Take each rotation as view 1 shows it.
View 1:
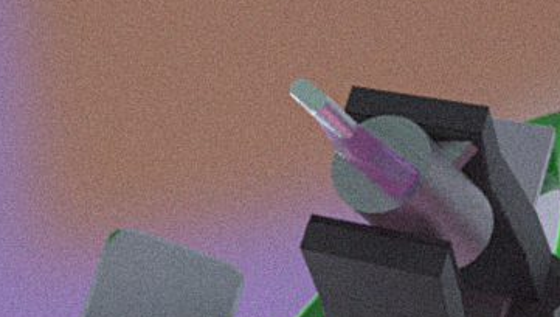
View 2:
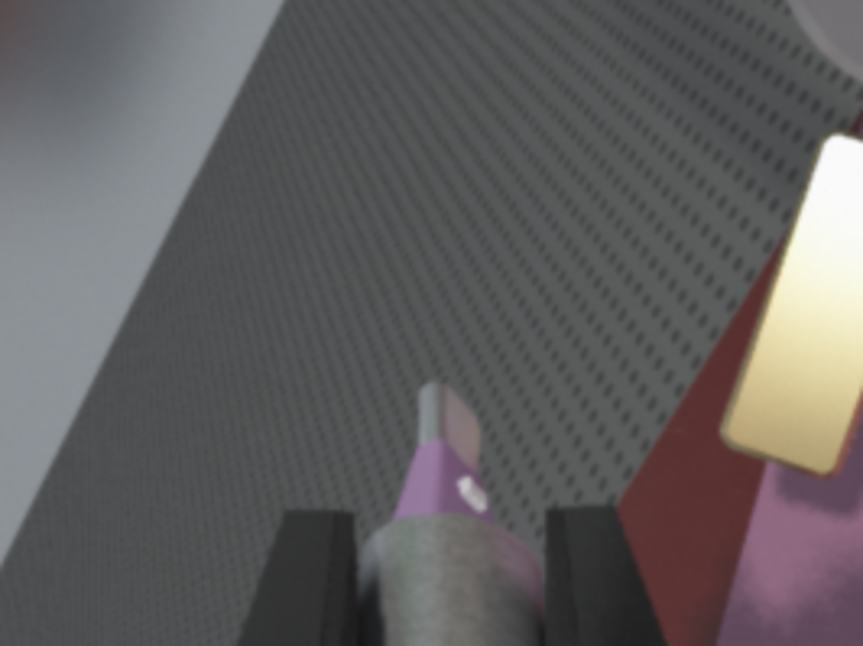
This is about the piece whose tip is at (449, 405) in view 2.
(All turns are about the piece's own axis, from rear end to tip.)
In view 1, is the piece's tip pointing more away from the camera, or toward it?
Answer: Toward

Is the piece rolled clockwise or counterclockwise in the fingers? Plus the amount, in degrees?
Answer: Clockwise, 30.5 degrees

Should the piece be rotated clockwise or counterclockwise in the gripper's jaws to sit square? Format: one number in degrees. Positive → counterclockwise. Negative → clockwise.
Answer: 30.5
